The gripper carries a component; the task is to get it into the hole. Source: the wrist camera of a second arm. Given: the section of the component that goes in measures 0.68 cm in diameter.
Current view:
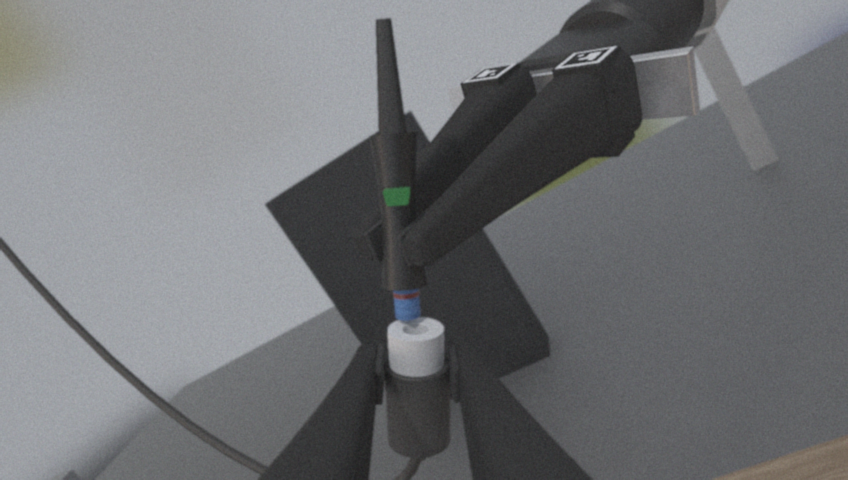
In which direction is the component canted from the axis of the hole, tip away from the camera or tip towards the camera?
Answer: Towards
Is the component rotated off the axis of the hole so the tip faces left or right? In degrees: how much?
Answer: Right, 3°
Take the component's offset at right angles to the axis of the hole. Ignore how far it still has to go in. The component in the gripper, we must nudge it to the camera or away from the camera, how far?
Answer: To the camera, 4.4 mm.
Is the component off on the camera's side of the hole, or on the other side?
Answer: the other side
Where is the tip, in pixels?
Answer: (408, 316)
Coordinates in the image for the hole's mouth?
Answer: (415, 328)
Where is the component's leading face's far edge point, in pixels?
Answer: (408, 313)
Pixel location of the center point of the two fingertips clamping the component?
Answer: (386, 250)
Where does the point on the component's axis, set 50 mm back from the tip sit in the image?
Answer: (392, 132)
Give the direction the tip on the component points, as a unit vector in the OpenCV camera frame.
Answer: [0.08, 0.98, 0.17]
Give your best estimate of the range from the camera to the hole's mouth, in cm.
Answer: 15.7 cm
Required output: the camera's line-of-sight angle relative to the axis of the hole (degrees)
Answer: 65°
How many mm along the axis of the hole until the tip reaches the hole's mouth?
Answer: 1.6 mm
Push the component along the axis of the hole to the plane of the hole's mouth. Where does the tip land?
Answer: (408, 322)
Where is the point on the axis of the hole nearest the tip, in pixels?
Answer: (415, 323)
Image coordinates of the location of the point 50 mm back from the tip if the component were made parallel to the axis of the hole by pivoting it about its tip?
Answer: (401, 132)
